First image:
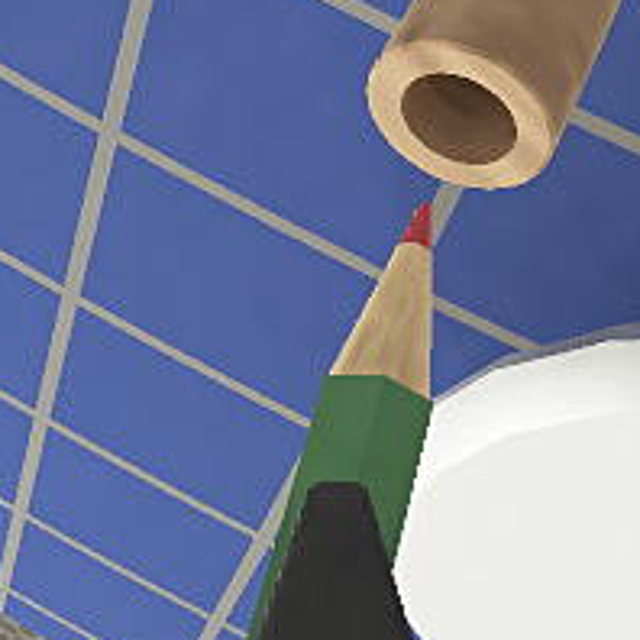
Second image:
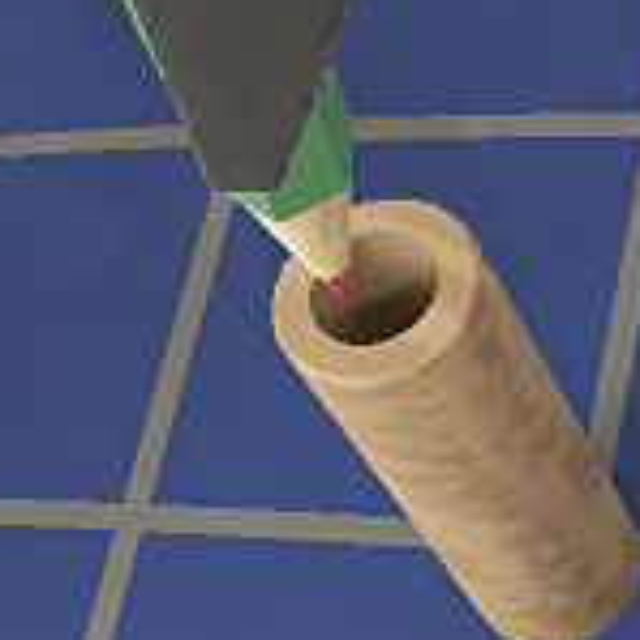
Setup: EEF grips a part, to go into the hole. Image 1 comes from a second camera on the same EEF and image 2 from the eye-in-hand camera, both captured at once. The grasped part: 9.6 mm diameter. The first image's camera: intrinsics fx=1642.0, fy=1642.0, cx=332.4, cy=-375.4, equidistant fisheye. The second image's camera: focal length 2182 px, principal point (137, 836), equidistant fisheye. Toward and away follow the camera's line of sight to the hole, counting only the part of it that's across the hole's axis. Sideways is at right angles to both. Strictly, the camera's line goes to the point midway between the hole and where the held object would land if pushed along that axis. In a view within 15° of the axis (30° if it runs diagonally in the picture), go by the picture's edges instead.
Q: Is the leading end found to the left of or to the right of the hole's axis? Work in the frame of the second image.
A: left
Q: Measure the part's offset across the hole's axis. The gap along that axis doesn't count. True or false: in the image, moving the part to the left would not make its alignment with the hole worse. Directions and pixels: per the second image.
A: False
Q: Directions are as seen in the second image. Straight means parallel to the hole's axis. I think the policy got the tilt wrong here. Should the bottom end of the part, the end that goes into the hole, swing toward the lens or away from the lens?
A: toward
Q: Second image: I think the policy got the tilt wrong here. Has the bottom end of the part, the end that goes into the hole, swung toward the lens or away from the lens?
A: away
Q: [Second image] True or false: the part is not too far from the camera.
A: True
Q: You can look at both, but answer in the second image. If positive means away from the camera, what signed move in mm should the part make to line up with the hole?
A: +3.8 mm
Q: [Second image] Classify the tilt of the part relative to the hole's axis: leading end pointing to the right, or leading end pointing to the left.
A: left
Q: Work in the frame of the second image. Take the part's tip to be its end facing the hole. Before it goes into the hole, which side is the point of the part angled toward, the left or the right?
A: It's angled toward the left.
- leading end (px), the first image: (425, 206)
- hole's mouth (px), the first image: (458, 120)
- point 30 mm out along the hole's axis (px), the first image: (307, 395)
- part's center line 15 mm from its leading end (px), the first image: (385, 361)
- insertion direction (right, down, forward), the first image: [0.40, -0.44, 0.80]
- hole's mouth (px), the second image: (373, 286)
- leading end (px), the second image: (342, 290)
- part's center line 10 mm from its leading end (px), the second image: (314, 223)
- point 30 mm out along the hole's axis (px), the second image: (207, 43)
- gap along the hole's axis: 6.3 mm
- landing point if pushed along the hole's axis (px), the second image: (373, 335)
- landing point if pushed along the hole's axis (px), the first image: (453, 154)
